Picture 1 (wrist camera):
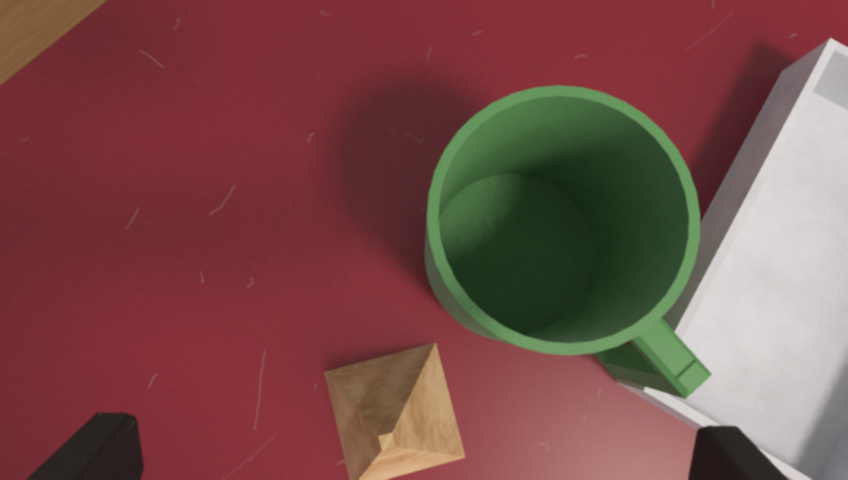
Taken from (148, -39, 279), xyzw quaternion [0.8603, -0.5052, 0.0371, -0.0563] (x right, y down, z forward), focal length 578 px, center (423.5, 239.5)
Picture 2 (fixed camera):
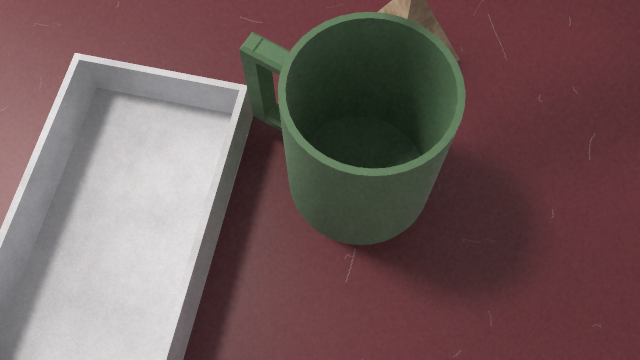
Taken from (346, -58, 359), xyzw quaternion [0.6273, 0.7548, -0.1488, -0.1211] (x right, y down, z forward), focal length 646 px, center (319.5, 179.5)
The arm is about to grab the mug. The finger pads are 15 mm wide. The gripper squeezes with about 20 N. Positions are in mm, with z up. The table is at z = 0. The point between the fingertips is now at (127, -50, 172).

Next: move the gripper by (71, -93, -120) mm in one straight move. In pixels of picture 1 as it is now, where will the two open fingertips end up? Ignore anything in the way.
(589, 333) and (841, 338)

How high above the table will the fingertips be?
51 mm

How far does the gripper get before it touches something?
About 109 mm

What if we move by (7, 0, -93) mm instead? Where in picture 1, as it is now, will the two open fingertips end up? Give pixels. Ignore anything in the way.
(283, 365) and (574, 371)
